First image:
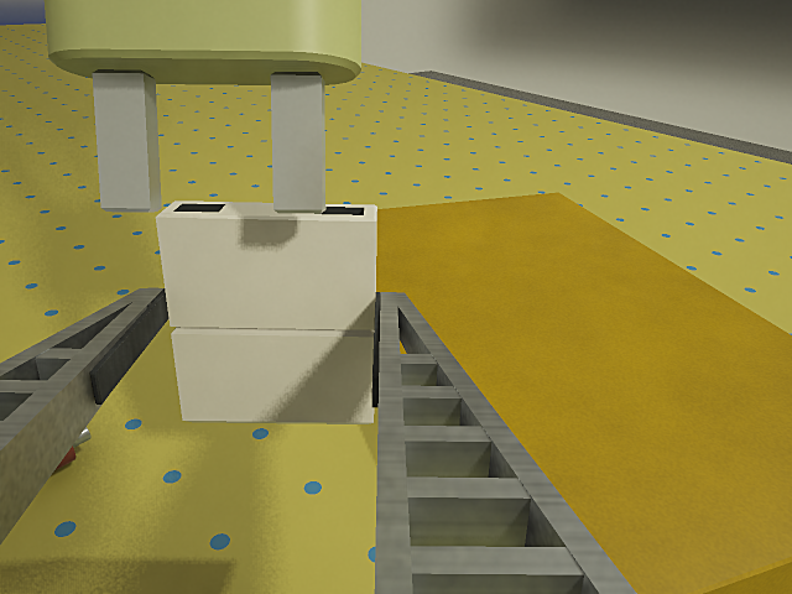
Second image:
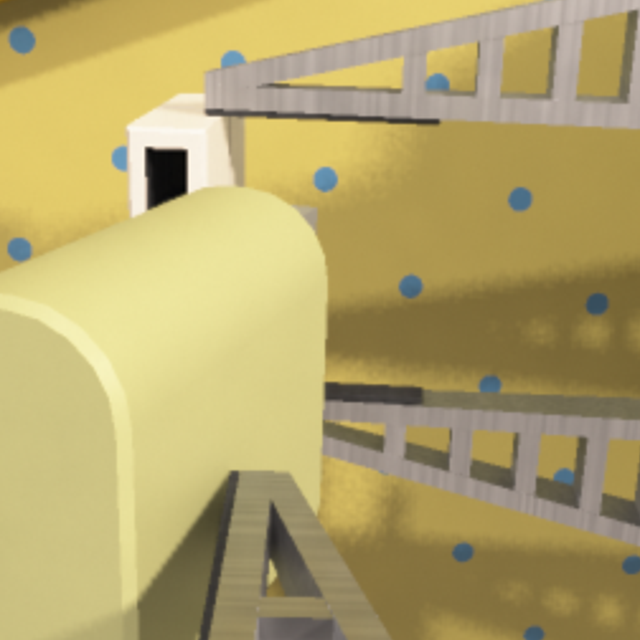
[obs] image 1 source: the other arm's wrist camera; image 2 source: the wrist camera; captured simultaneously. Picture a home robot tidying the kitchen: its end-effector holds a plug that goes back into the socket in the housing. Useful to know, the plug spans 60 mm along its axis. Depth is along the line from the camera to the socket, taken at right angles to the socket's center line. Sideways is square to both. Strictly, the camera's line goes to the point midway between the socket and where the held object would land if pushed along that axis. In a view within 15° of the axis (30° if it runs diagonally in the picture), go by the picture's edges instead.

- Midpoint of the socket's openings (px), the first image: [271, 209]
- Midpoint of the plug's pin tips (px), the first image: [216, 212]
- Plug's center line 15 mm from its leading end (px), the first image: [212, 94]
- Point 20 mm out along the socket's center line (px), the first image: [263, 72]
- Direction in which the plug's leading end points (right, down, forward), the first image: [-0.01, 0.99, 0.16]
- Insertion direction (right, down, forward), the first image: [-0.03, 0.92, 0.40]
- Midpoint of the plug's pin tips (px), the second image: [297, 334]
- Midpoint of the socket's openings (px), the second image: [168, 280]
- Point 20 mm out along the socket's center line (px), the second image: [133, 329]
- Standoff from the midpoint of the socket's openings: 3.5 mm
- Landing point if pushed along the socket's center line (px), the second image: [299, 325]
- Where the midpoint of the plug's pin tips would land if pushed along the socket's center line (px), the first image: [218, 237]
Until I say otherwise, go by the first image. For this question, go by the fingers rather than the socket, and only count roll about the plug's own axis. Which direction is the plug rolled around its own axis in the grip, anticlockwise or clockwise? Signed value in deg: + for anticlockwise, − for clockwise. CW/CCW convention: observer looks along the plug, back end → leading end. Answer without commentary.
0
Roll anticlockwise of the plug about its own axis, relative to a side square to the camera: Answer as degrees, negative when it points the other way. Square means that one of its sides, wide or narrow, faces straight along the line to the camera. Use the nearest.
-15
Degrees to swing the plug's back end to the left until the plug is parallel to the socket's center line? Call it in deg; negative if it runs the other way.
2
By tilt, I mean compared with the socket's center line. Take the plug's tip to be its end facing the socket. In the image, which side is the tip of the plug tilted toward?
Left
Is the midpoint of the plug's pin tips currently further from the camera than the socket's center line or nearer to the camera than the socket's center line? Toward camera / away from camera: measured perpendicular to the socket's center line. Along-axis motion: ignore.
Nearer
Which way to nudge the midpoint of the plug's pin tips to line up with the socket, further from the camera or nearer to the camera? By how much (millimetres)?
13.3 mm further
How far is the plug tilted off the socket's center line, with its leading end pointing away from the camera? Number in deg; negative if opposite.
-14
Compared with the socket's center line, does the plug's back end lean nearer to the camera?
No
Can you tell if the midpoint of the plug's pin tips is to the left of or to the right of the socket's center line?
Left
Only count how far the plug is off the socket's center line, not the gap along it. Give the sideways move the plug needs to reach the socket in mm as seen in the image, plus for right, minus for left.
+7.6 mm
